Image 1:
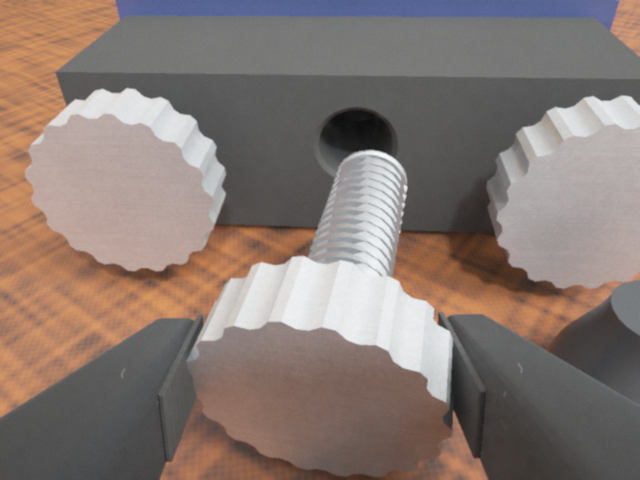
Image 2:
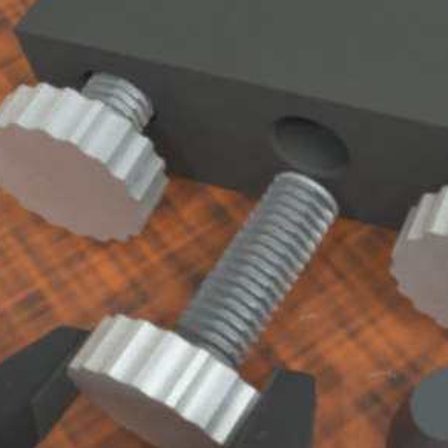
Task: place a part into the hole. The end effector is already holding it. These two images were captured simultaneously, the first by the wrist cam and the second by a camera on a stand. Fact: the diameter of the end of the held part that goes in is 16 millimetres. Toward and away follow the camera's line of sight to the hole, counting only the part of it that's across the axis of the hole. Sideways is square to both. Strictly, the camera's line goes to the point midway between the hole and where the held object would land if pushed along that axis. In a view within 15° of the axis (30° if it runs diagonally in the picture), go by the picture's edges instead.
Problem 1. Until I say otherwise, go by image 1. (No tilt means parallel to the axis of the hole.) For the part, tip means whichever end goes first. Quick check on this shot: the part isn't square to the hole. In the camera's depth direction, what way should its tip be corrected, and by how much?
Away from the camera, 4°
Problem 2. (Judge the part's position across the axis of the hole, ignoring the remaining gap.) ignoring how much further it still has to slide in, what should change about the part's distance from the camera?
make it closer
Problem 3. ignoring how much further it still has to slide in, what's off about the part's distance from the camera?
it's too far
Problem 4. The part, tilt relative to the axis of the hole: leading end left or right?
right
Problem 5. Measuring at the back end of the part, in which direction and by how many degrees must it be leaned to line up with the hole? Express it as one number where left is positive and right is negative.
-8°
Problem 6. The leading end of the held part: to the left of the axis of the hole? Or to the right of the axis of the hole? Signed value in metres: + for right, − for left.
+0.0038
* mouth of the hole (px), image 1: (355,146)
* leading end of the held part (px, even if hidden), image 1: (371,179)
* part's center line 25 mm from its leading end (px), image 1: (352,255)
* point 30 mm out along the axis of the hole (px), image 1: (352,221)
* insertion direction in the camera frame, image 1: [0.08, -0.62, 0.78]
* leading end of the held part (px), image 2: (307,195)
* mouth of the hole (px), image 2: (309,147)
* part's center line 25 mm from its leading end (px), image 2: (246,287)
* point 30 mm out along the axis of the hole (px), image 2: (253,254)
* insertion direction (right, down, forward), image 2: [0.29, -0.77, 0.57]
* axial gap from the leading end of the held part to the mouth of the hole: 0.0110 m
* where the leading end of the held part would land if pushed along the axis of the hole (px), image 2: (326,157)
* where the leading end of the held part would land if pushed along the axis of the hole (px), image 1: (371,155)
